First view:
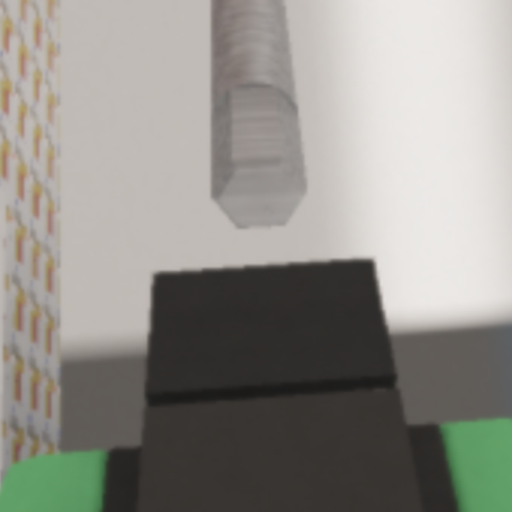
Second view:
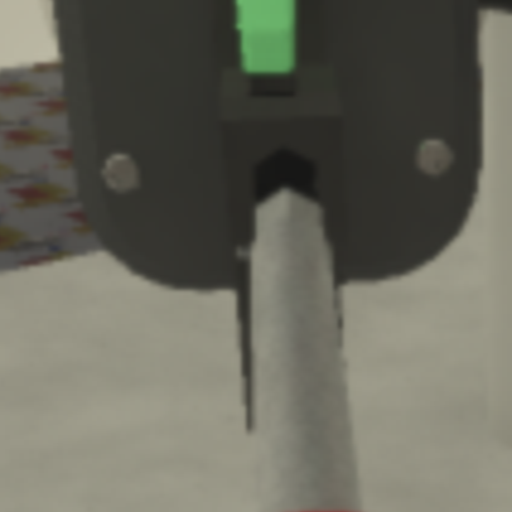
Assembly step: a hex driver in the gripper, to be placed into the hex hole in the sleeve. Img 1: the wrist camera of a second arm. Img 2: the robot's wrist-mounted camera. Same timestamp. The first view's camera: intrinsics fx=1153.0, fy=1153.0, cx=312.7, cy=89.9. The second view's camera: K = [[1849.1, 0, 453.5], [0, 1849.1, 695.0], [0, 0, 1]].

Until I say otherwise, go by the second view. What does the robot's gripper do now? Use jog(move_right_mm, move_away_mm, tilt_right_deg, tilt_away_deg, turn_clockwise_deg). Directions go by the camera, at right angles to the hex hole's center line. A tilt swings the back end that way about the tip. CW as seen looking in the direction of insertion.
jog(0.0, 0.0, 0, 0, 0)
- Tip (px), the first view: [259, 197]
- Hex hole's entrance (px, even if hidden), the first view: [268, 339]
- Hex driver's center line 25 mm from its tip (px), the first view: [249, 28]
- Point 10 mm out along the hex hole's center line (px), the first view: [262, 235]
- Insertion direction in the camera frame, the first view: [0.08, 0.53, -0.85]
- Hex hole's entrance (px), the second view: [285, 183]
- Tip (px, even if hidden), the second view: [288, 224]
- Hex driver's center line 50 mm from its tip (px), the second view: [302, 432]
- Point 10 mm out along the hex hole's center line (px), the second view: [287, 211]
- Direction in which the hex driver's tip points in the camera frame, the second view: [-0.10, -0.51, 0.86]
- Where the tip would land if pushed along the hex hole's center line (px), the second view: [285, 183]
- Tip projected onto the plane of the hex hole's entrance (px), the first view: [268, 339]
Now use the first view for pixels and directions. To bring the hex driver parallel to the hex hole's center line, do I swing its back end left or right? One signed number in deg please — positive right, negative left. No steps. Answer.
0.0
